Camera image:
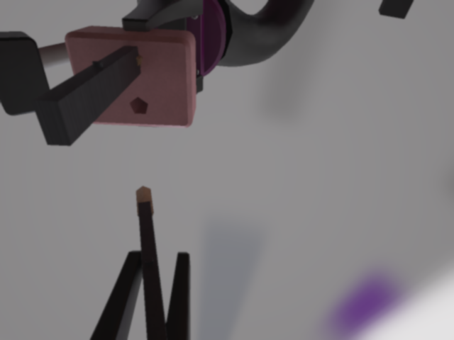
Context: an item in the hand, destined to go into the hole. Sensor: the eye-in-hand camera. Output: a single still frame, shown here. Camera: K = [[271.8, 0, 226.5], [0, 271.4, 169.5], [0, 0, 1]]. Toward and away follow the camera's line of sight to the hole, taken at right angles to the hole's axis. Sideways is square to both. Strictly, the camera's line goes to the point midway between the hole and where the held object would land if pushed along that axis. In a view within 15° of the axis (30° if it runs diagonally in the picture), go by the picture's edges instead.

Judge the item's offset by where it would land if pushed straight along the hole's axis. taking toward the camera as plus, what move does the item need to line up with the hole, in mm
+31 mm

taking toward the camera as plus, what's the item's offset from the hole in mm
-31 mm

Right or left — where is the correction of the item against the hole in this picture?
Left

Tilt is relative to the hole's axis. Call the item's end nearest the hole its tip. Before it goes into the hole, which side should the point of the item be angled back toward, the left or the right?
It should be angled back toward the right.
